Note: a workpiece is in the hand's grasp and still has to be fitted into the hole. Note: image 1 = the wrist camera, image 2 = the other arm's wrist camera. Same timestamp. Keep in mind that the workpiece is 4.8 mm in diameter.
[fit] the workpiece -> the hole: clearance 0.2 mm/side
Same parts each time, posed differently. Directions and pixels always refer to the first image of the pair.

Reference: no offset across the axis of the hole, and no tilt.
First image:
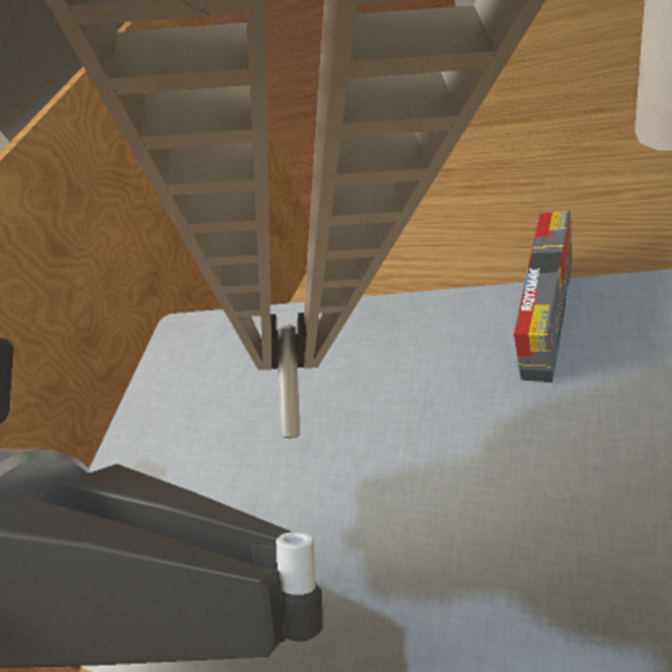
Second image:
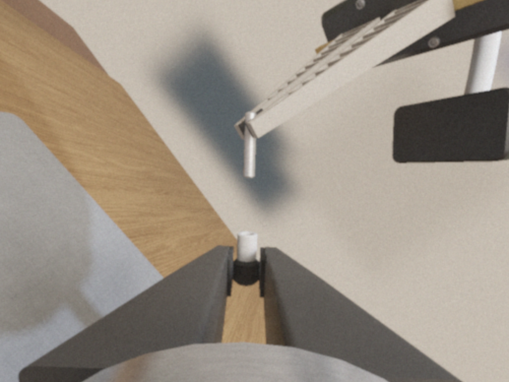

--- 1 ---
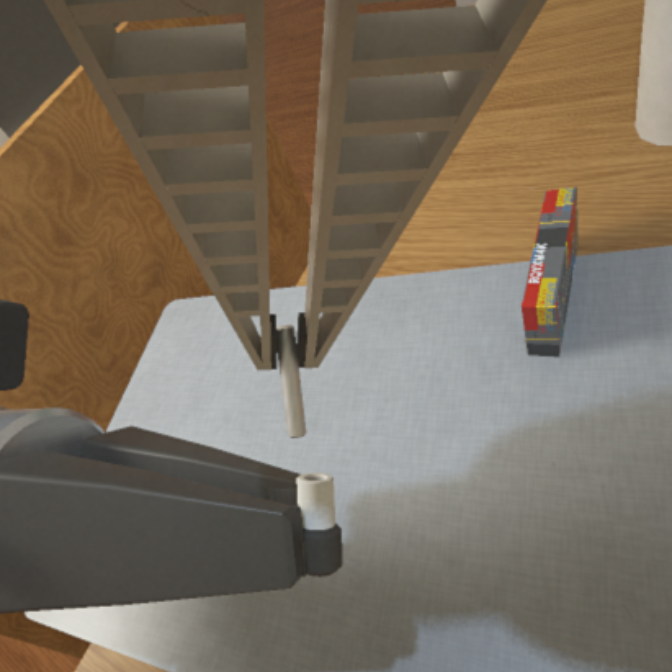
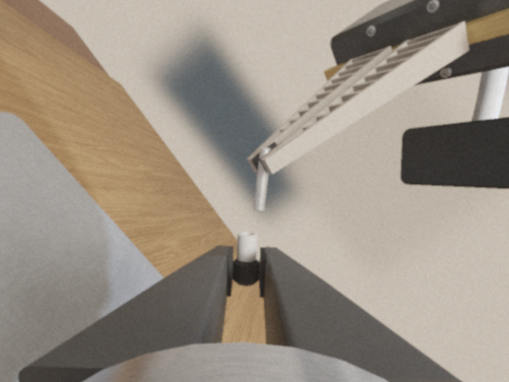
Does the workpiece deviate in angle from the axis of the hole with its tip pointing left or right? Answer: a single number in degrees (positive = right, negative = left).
4.1
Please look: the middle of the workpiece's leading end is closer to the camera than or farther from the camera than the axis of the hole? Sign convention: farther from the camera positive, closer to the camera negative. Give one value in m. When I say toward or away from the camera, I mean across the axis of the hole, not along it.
-0.0033
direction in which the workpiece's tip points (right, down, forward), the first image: [0.13, 0.99, 0.11]

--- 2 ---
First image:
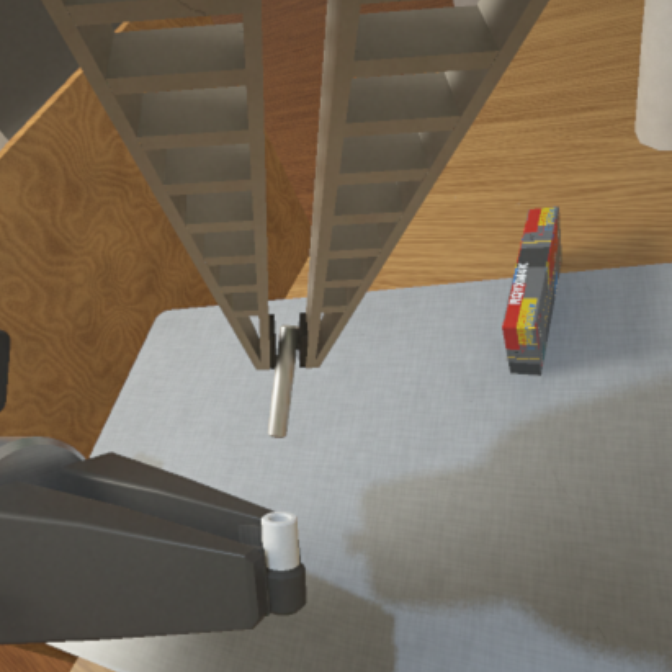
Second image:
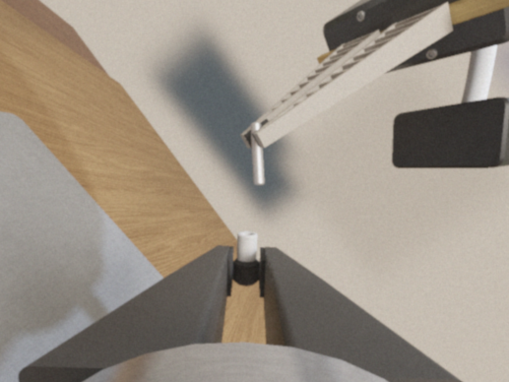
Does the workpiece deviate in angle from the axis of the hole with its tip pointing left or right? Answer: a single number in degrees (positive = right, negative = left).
-9.2
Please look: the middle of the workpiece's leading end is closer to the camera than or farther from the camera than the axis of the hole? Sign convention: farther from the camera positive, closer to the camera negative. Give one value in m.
-0.0055
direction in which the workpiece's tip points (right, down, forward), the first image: [-0.11, 0.99, 0.06]

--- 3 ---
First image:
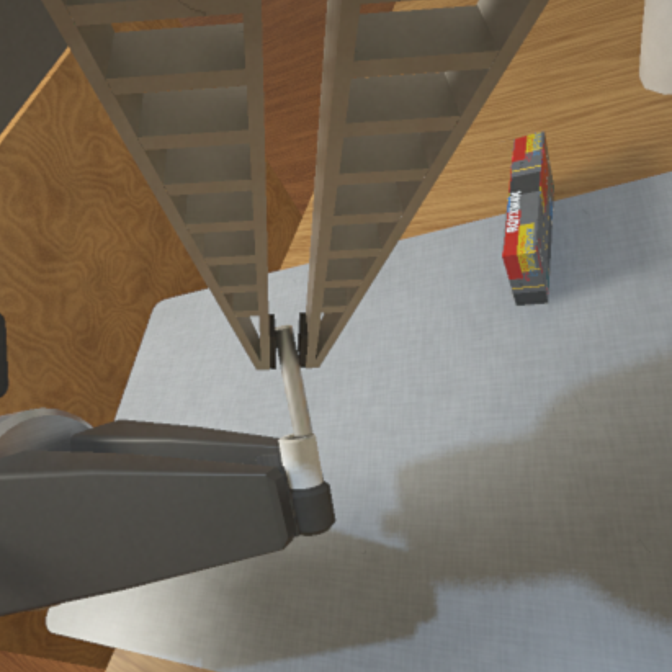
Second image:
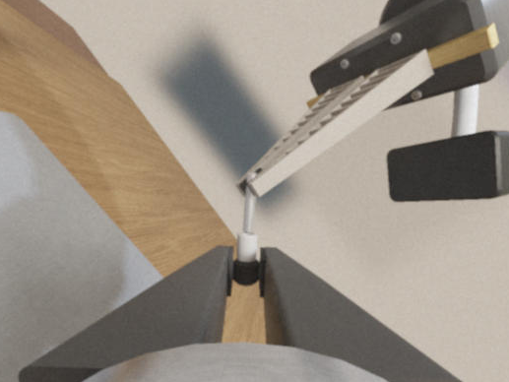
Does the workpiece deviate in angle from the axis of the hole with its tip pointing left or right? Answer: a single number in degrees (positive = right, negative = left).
1.6
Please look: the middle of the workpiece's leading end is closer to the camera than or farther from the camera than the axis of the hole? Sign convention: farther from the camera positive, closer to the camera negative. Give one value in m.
-0.0011
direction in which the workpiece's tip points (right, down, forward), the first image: [0.20, 0.97, 0.10]
